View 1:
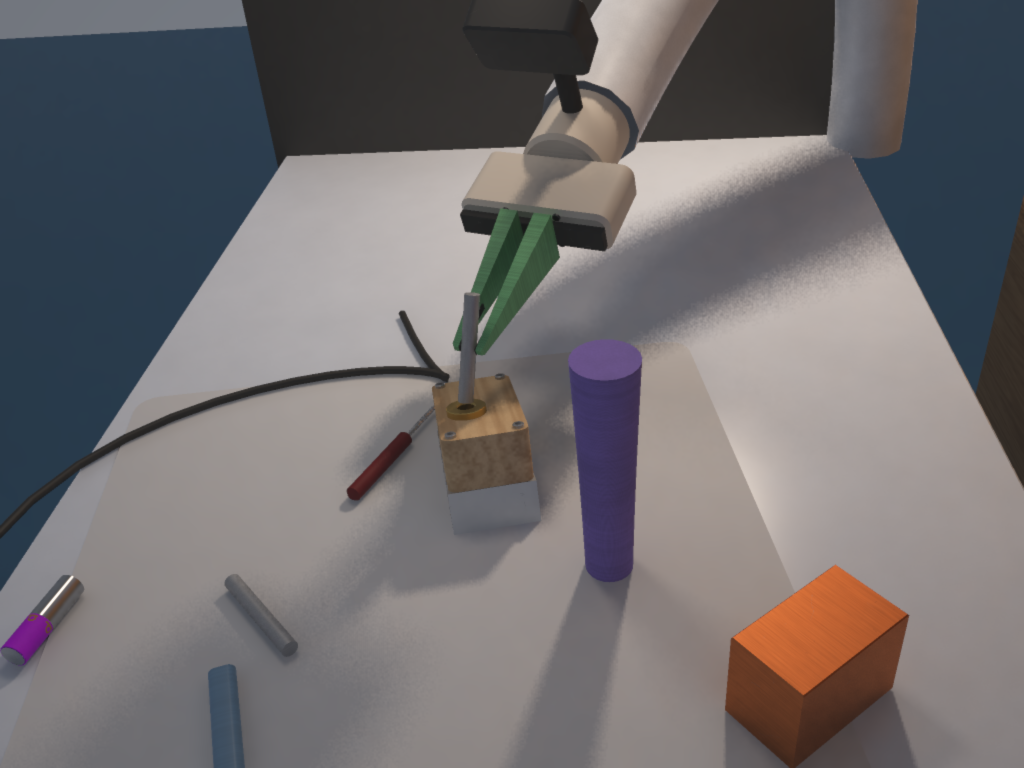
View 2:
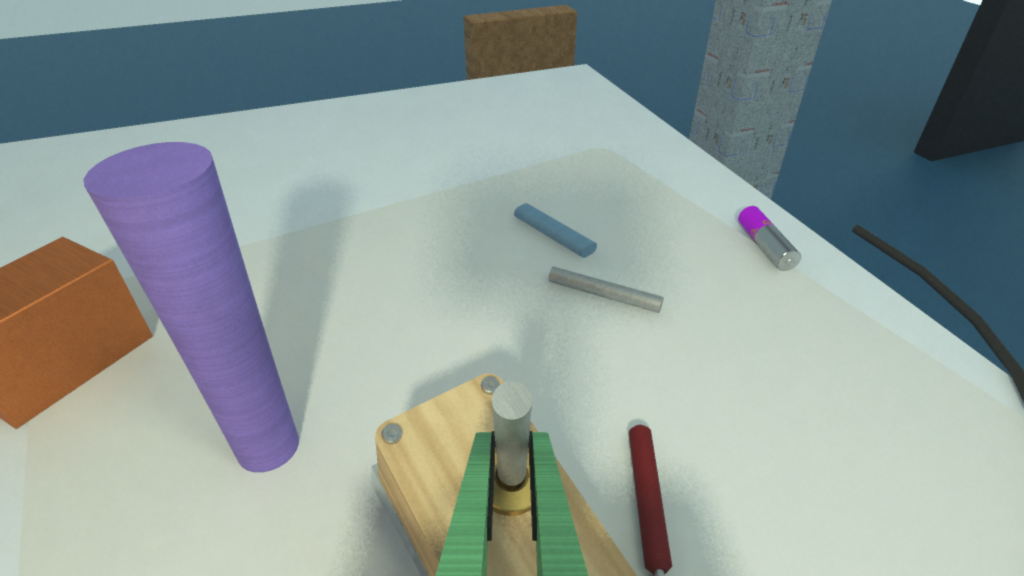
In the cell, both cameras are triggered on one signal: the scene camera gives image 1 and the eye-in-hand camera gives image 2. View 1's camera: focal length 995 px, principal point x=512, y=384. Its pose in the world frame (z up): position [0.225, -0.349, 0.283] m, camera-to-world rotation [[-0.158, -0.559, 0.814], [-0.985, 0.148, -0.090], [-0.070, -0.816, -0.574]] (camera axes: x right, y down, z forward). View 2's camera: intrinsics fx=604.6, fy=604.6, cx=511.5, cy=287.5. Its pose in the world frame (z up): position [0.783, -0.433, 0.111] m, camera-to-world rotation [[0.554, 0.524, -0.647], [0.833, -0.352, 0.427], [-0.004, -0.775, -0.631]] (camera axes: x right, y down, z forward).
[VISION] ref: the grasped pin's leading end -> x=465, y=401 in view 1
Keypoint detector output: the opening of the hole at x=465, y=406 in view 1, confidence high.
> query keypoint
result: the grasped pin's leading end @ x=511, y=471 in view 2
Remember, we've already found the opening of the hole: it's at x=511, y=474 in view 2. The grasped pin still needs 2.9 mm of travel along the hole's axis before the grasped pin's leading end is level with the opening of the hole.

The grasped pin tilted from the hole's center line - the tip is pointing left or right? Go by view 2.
Right
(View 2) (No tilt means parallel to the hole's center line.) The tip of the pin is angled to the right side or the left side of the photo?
It is angled to the right side.
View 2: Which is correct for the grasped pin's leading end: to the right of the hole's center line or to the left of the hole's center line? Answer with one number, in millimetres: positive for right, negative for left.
-0.1
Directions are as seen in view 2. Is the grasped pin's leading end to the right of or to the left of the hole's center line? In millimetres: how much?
0.1 mm left
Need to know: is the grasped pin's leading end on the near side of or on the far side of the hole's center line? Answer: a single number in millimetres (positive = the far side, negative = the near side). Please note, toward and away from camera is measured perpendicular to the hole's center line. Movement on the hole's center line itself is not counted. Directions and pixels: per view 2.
-0.2
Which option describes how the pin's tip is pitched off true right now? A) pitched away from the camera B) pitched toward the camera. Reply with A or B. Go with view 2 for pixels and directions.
A
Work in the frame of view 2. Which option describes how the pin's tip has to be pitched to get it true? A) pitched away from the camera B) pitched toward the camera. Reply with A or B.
B
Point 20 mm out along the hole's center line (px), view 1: x=461, y=373
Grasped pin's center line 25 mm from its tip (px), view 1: x=468, y=359
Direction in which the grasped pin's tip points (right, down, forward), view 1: [-0.07, 0.96, 0.29]
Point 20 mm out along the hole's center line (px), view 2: x=520, y=447
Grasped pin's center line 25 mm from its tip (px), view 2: x=511, y=448
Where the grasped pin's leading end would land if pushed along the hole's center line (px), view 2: x=510, y=474
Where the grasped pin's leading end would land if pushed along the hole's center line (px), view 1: x=466, y=406
